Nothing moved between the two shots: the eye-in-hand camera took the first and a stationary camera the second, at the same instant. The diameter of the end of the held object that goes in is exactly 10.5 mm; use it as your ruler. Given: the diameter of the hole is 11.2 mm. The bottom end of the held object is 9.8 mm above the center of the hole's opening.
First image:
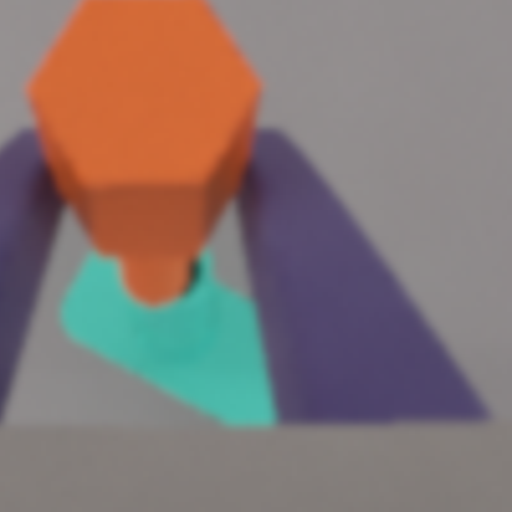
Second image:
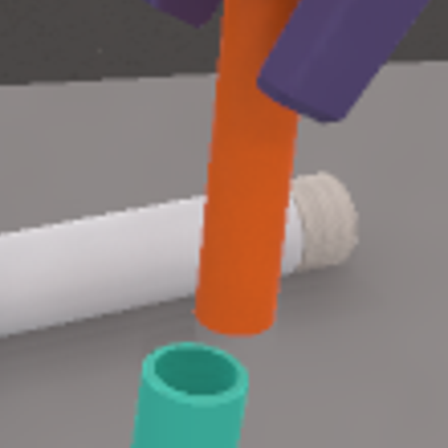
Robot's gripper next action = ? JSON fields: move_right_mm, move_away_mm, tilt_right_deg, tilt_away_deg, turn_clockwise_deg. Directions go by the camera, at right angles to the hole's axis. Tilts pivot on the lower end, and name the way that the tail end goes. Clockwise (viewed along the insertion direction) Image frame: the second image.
{"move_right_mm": -3.8, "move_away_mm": 0.0, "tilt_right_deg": 3, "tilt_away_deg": 1, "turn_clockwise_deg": 0}
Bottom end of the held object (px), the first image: (154, 274)
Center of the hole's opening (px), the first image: (170, 267)
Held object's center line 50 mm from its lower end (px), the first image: (149, 180)
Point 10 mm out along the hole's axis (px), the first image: (168, 255)
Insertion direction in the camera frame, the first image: [0.02, 0.26, 0.96]
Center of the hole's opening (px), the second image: (196, 371)
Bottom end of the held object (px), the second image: (234, 313)
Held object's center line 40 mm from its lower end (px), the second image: (264, 37)
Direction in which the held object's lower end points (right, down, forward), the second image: [-0.10, 0.84, 0.53]
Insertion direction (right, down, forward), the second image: [-0.15, 0.84, 0.52]
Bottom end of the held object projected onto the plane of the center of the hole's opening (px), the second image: (224, 375)
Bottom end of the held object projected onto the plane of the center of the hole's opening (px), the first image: (156, 284)
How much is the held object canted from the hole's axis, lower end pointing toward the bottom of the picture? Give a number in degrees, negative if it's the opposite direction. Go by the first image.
2
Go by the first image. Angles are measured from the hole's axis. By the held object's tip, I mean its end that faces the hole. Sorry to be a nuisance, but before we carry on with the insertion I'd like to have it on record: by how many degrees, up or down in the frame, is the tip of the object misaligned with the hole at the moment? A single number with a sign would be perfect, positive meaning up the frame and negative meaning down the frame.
-2°
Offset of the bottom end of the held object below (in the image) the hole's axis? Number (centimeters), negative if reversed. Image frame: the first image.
0.30
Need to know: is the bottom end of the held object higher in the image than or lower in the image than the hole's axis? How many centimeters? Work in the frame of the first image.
Lower, 0.30 cm
